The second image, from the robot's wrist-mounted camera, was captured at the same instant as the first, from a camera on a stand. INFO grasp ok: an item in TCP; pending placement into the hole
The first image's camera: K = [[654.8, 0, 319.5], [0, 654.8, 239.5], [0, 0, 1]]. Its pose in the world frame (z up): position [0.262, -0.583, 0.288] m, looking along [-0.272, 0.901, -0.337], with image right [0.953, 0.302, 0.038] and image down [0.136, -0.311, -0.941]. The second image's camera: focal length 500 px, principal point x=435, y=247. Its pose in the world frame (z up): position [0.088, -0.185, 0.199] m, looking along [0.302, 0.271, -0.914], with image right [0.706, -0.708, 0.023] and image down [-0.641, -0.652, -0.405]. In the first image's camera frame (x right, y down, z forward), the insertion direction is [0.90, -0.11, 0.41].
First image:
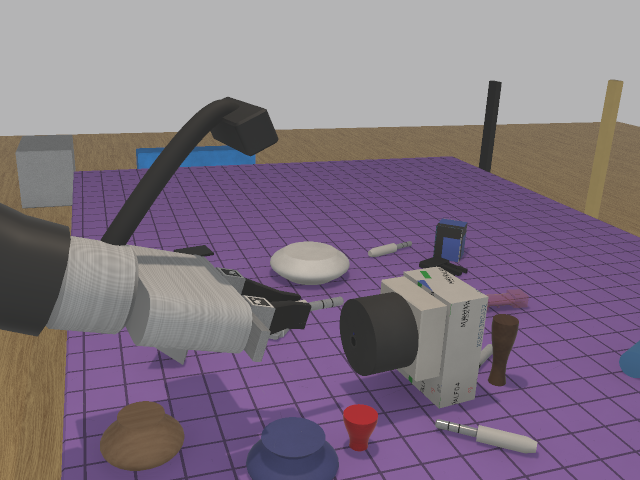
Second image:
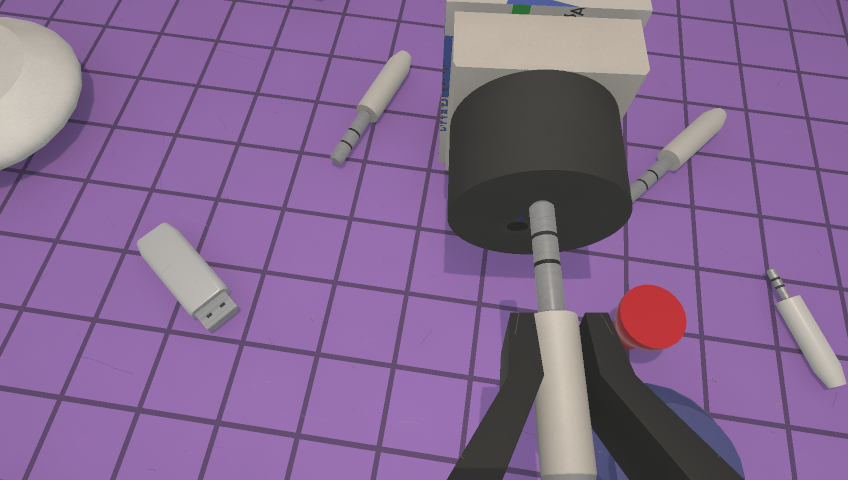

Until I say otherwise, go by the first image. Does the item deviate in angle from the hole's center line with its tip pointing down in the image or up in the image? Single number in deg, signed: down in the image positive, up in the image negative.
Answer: -1
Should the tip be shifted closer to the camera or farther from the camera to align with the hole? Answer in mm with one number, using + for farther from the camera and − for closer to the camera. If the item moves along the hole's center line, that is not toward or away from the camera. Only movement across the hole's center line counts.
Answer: 17
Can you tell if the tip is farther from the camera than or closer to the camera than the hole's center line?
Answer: closer
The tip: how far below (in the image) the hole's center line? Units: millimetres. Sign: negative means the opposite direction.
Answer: -31
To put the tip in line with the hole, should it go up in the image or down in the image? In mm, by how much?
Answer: 31 mm down
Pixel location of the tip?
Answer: x=342, y=300
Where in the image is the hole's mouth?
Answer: x=353, y=341
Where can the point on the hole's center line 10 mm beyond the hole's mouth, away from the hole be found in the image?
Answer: x=341, y=343
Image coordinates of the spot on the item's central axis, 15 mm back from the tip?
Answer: x=324, y=304
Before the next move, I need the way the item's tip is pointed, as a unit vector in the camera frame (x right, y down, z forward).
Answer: [0.89, -0.13, 0.45]
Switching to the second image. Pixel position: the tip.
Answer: x=541, y=204
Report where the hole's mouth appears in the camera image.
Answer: x=517, y=226
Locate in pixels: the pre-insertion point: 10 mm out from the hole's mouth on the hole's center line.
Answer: x=518, y=254
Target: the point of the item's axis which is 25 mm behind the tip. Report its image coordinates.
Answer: x=550, y=296
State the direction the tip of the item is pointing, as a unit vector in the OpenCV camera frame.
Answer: [0.00, -0.92, 0.40]
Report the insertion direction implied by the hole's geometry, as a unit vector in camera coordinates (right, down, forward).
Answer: [0.04, -0.91, 0.41]
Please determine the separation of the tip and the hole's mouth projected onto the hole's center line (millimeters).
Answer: 11
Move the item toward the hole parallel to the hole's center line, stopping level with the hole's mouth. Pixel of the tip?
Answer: x=539, y=167
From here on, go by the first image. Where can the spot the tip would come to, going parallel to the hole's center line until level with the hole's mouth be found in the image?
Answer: x=355, y=298
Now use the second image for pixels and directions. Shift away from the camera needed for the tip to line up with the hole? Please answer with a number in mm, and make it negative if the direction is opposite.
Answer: 35
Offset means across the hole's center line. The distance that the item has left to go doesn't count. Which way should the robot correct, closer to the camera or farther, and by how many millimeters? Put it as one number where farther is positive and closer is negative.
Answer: +35 mm
